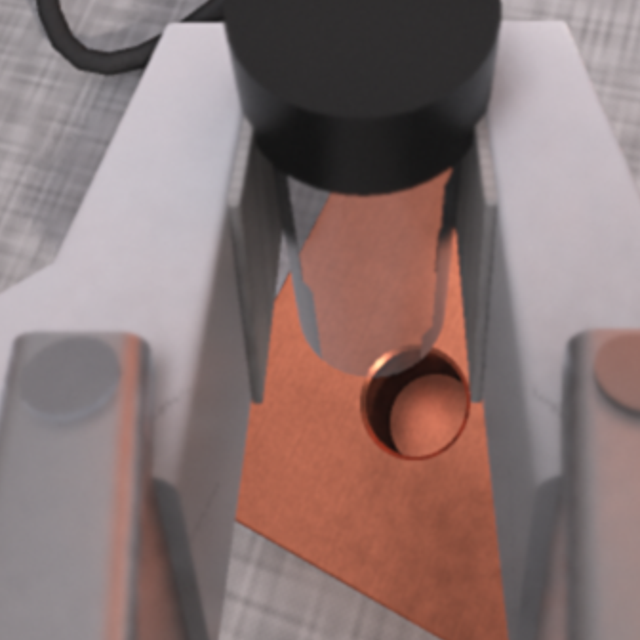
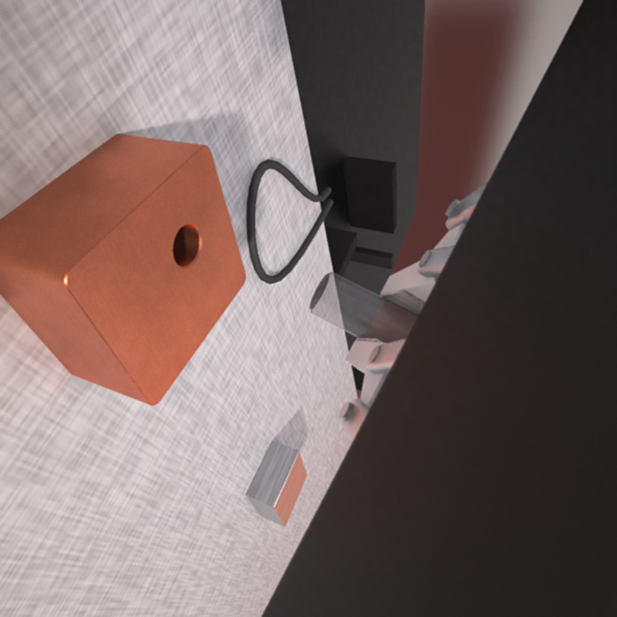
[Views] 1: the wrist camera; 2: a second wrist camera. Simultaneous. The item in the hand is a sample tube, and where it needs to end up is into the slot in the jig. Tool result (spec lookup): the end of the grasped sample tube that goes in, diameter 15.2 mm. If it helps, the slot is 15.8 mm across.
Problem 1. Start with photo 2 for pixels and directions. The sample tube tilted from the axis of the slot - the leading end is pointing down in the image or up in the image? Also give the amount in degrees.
up, 13.5 deg

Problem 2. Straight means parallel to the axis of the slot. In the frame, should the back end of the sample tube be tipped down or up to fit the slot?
up

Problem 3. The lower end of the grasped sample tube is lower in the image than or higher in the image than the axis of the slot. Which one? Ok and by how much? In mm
lower, 5 mm

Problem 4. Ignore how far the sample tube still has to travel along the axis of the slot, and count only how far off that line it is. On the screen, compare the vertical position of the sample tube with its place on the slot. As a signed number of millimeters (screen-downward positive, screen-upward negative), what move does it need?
-5 mm

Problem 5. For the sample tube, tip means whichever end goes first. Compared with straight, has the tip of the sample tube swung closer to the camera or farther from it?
closer

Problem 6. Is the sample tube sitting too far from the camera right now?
No

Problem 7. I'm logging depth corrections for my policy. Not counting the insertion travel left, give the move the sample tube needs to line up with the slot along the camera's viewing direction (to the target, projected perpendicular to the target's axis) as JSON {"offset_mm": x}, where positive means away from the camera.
{"offset_mm": 1}
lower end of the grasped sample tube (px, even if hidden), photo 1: (371, 309)
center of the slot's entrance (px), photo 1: (414, 401)
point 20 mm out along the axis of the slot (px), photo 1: (389, 376)
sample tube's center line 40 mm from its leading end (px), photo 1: (364, 71)
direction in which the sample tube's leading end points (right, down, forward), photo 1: [0.01, 0.60, 0.80]
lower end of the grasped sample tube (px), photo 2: (319, 291)
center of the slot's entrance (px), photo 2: (188, 246)
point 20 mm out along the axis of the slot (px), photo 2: (233, 256)
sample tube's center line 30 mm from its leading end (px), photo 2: (402, 333)
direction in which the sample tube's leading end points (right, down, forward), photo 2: [-0.87, -0.45, 0.20]
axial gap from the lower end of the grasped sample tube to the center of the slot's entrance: 55 mm
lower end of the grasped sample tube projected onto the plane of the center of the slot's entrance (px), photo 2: (183, 258)
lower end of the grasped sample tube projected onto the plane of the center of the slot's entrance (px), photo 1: (448, 399)

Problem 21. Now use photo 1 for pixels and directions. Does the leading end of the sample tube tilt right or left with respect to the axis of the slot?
left

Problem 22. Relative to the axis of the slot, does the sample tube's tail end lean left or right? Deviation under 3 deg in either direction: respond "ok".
right
